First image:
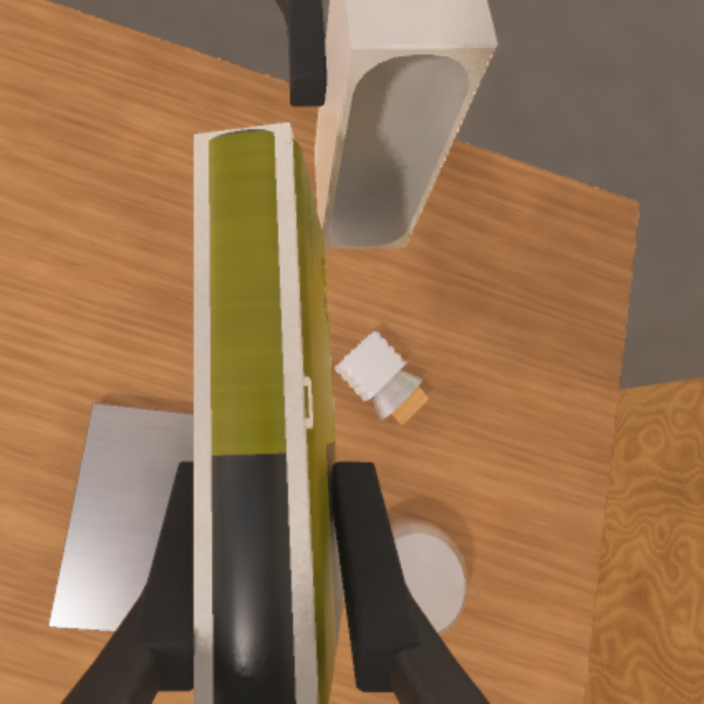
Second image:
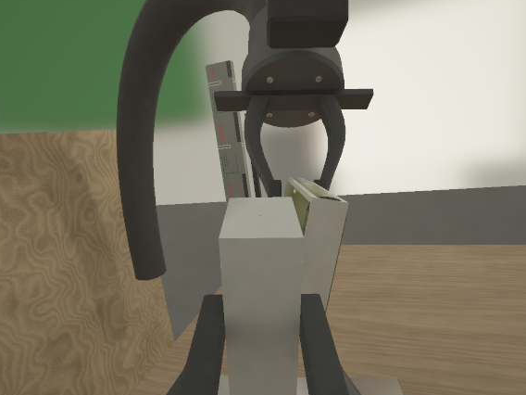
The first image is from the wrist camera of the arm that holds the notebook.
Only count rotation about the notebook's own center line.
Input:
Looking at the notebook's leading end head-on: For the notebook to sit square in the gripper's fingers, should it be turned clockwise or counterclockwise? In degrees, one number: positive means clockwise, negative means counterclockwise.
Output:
-10
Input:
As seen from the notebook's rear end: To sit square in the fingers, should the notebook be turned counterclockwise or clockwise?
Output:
clockwise
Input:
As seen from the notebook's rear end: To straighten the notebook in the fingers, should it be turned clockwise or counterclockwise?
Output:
clockwise
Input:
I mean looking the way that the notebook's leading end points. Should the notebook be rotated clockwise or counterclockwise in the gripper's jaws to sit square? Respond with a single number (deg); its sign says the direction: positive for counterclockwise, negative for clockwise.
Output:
-10
